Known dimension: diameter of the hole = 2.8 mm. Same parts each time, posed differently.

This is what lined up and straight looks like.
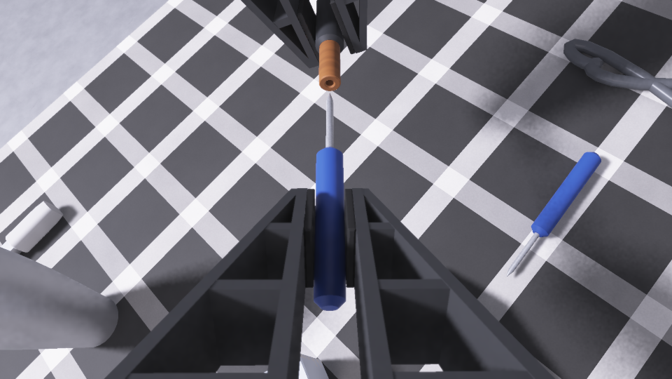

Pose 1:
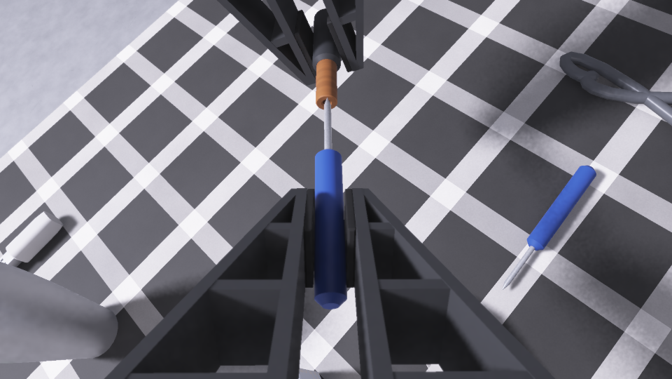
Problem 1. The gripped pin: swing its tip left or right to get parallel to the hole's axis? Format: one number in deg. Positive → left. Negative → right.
-0.8
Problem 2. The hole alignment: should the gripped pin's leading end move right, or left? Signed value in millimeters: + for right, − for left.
-0.3
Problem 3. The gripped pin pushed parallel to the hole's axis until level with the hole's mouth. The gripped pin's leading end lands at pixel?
(327, 97)

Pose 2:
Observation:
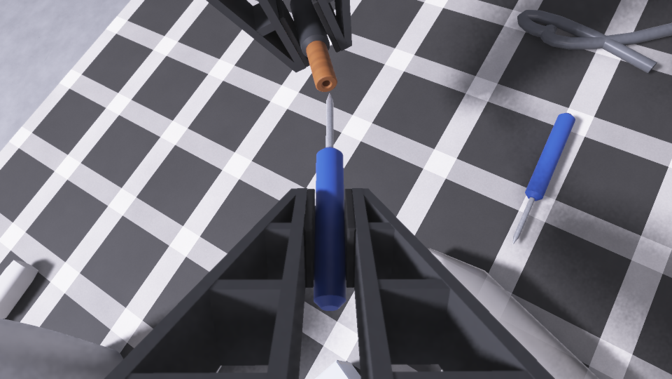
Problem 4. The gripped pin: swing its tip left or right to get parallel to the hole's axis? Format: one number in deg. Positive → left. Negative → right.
+11.8
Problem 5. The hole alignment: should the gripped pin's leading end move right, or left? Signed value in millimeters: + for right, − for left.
-0.2
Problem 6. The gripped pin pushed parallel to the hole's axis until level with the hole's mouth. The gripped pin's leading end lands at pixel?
(327, 87)

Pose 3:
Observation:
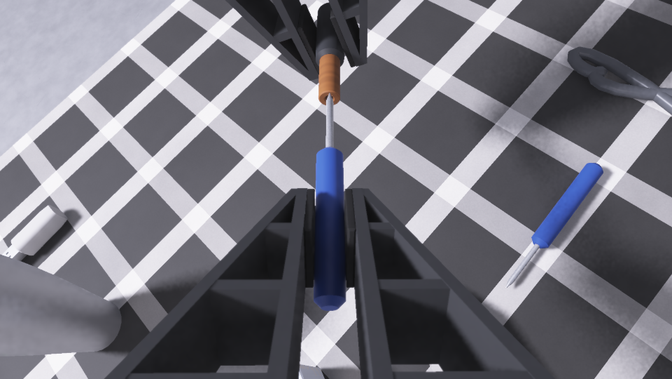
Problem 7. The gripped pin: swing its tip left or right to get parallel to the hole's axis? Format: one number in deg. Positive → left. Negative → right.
-0.7
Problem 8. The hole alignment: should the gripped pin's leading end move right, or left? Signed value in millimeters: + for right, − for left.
-0.2
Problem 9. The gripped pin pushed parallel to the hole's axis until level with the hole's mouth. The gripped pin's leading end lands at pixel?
(329, 93)

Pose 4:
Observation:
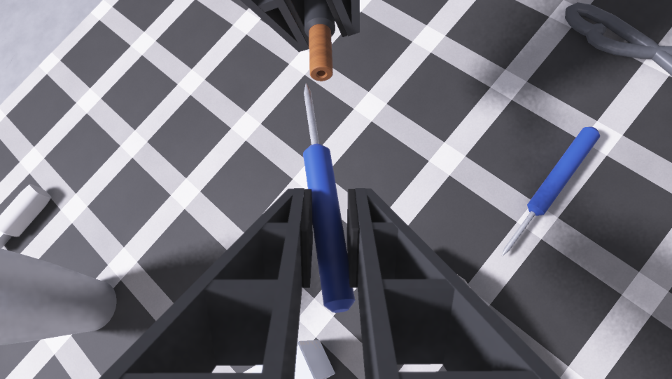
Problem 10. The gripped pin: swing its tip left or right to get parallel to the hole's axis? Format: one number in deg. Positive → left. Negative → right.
-6.3
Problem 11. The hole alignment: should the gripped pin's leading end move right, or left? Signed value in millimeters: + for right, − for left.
+5.1
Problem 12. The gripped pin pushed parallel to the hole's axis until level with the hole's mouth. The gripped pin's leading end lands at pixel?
(306, 79)

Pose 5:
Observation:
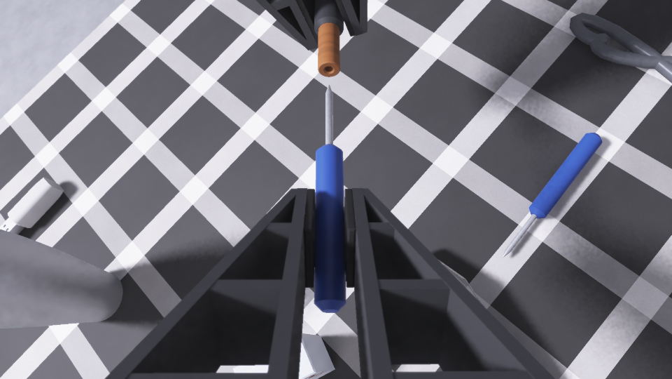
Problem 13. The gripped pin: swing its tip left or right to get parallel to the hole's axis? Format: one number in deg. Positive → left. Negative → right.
-0.2
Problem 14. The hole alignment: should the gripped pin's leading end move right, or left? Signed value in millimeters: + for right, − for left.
0.0
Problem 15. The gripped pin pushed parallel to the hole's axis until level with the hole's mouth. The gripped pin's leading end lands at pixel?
(329, 69)

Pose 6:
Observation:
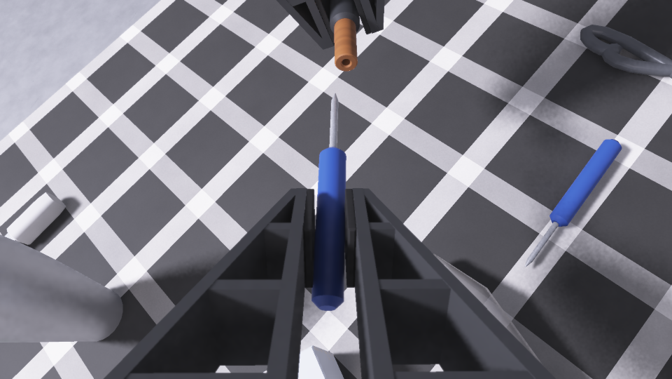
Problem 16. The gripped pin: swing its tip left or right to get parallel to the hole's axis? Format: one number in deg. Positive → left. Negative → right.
+1.9
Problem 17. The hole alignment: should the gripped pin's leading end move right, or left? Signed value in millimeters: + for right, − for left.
+3.9
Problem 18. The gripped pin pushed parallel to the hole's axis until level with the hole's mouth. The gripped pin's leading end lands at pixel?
(335, 81)

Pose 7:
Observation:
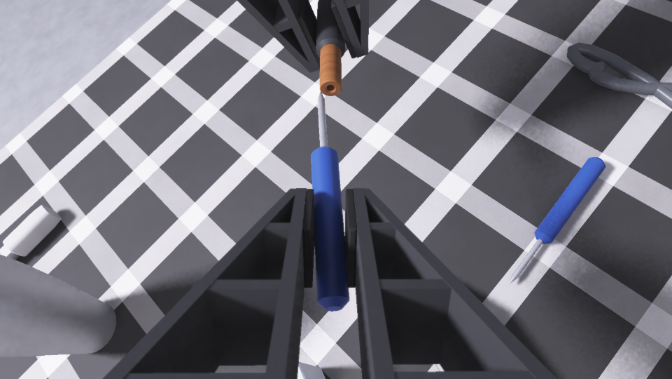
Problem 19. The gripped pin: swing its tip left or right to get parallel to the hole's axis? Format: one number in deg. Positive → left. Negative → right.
-3.4
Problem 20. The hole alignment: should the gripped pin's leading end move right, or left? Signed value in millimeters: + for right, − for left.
+3.4
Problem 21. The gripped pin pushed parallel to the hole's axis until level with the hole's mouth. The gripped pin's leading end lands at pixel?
(320, 88)
